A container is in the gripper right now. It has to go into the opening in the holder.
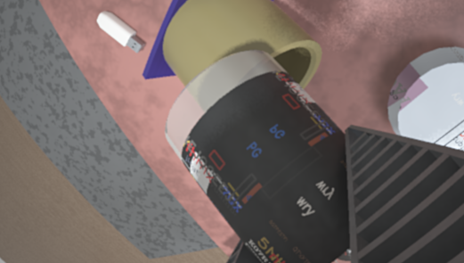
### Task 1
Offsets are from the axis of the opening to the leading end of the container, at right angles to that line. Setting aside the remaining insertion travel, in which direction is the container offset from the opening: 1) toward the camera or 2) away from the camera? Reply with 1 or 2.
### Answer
1
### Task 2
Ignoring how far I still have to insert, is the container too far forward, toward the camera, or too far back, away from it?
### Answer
It's too far forward.
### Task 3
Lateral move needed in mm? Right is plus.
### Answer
20.5 mm
